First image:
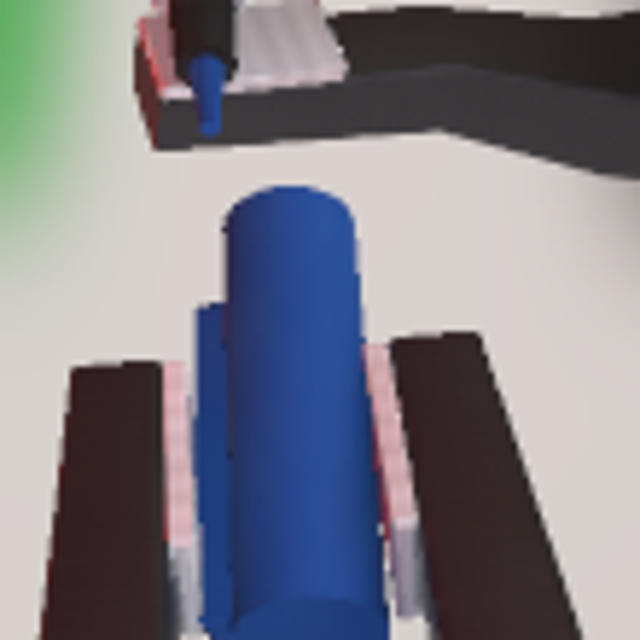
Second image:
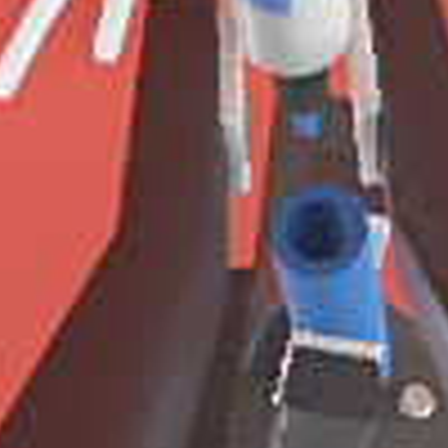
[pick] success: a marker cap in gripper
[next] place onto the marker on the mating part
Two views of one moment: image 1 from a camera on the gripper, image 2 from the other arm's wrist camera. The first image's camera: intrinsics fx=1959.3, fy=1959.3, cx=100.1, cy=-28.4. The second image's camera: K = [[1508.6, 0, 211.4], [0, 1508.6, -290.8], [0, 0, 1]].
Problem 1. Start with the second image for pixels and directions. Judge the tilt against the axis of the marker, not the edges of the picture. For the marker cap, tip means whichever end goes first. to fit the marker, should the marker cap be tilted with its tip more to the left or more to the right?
right

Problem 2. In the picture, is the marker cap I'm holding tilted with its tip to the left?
Yes

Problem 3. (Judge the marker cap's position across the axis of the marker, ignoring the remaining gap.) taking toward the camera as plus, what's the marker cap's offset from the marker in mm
+5.8 mm

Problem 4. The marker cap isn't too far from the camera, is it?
No, it isn't.

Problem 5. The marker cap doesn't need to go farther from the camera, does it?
Yes, it does.

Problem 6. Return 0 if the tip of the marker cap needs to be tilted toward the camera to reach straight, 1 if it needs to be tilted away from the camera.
1
